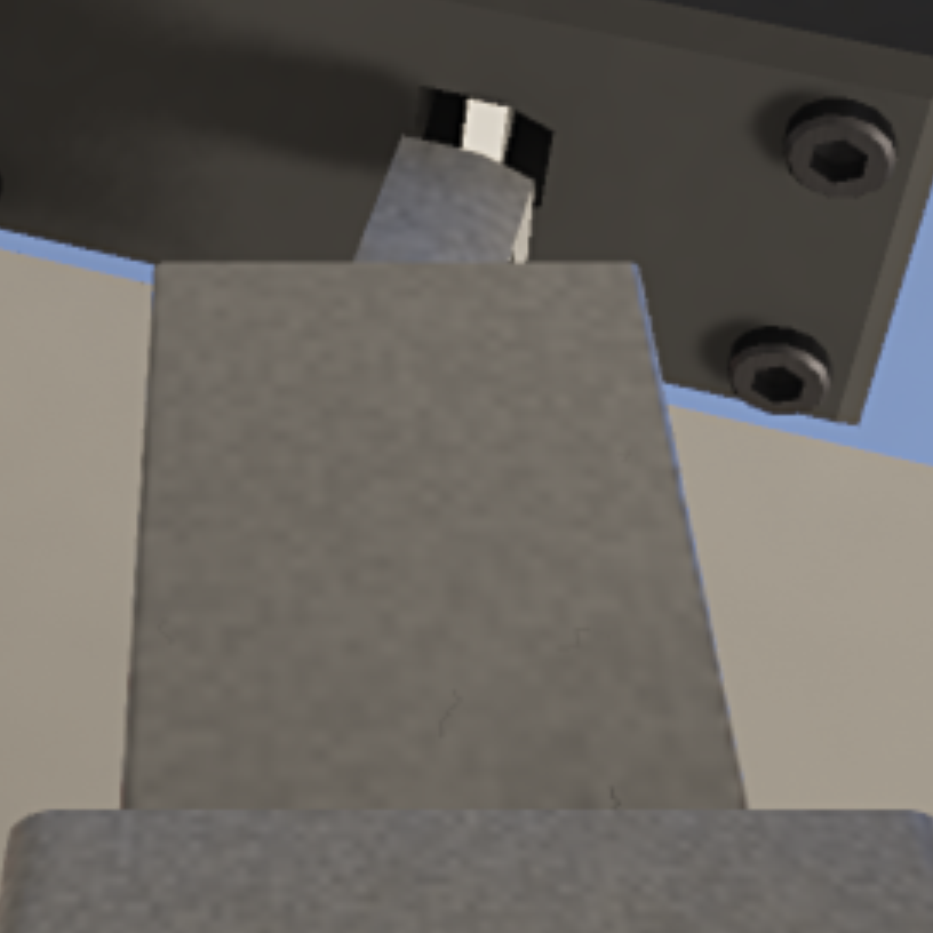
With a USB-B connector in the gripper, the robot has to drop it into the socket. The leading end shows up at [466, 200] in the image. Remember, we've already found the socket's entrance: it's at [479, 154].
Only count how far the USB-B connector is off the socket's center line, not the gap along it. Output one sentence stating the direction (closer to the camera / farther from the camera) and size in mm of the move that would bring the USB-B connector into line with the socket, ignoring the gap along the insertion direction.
Move it 0.8 mm farther from the camera.

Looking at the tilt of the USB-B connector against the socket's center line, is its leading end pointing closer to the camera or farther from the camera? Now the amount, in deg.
1.7° closer

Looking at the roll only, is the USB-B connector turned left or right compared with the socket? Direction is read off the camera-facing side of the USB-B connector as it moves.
Left

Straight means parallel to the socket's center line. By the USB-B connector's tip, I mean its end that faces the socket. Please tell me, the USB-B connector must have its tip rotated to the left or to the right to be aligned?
To the left.

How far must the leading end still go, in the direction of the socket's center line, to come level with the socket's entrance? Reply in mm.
4.6 mm

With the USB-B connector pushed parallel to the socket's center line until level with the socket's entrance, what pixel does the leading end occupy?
[481, 144]
